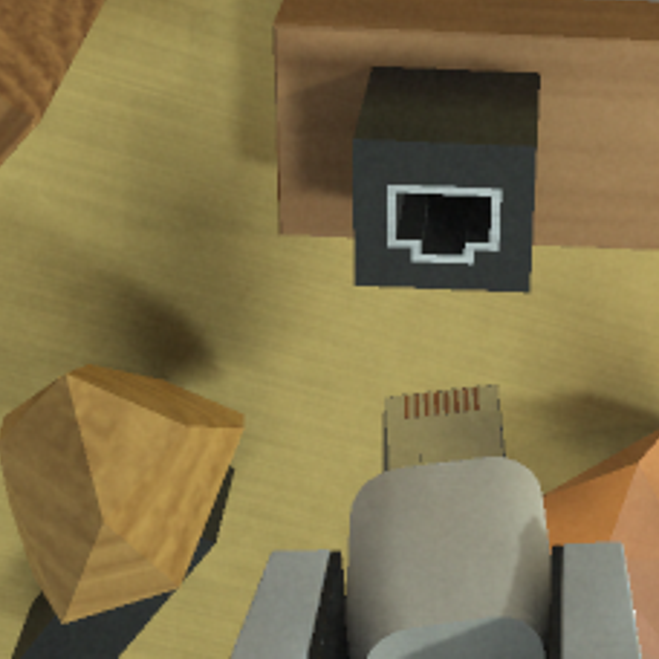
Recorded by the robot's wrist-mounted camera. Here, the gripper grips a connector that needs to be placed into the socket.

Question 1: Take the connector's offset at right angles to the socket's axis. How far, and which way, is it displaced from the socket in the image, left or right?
3.0 mm right
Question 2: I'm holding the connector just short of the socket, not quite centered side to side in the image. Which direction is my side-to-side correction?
Leftward.
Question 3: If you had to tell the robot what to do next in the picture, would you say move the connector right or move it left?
I'd say move it left.
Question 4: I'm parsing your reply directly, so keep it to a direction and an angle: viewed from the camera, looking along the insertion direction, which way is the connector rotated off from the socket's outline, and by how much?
counterclockwise 5°
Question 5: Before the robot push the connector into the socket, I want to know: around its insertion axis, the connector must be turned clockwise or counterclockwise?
Clockwise
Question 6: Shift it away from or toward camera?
Away
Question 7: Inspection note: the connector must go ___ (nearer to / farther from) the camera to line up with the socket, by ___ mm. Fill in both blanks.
Farther from, 3.8 mm
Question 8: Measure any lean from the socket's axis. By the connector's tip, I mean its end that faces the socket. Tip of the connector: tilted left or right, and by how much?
Left by 6°
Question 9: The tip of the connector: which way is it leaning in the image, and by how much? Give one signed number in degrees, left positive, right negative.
6°
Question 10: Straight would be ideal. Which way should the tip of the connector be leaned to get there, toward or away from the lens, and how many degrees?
Toward the lens, 8°
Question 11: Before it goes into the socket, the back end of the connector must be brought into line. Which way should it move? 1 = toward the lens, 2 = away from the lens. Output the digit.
2
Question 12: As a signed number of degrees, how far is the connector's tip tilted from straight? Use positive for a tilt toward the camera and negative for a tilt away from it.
-8°
